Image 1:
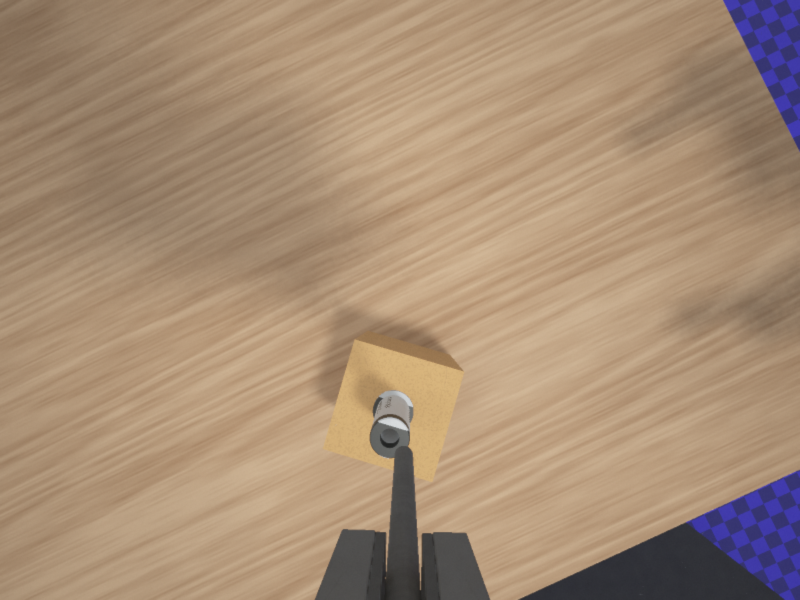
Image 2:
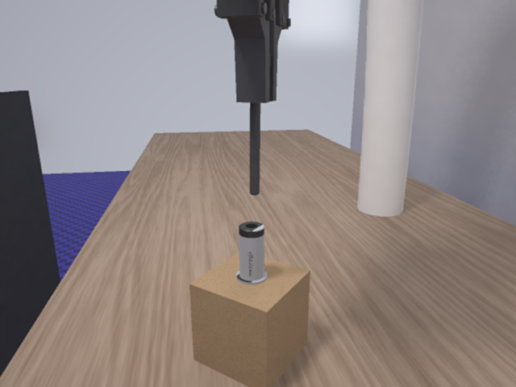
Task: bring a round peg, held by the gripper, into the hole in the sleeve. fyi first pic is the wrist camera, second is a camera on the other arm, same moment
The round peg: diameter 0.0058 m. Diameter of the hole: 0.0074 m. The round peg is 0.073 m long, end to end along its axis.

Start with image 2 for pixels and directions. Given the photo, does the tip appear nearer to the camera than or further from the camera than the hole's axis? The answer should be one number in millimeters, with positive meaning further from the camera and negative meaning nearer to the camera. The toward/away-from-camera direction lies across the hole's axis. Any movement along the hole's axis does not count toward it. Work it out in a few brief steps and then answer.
Image 2: tip at (254, 194), hole at (251, 225)
Image 1: tip at (403, 454), hole at (389, 438)
Let g be the gap along the axis, d the offset away from image 2's camera, and s the offset to the right in image 2
s ≈ 1.8 mm
In image 2 it looks 17.8 mm out along the axis: 0.93 g + 0.37 d = 17.8
In image 1 it looks 5.1 mm across the axis (right is positive): -0.91 d - 0.41 s = 5.1
Solving: g = 21.7 mm, d = -6.4 mm
Answer: -6.4
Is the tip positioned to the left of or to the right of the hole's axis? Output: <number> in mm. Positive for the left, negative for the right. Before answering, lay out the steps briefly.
Tip at (254, 194), hole at (251, 225)
Gap along the axis ≈ 21.8 mm
Pushed straight in, it lands at (254, 229)
Its miss has a component of 3.1 px to the right
Scale that way ≈ 1.69 px/mm
Offset = 3.1 / 1.69 = 1.8 mm
Answer: -1.8
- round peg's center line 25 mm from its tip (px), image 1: (403, 497)
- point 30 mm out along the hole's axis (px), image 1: (384, 478)
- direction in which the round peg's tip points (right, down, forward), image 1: [0.01, 0.03, 1.00]
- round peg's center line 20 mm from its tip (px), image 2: (254, 159)
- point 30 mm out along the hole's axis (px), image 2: (251, 177)
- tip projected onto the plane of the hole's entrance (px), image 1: (404, 428)
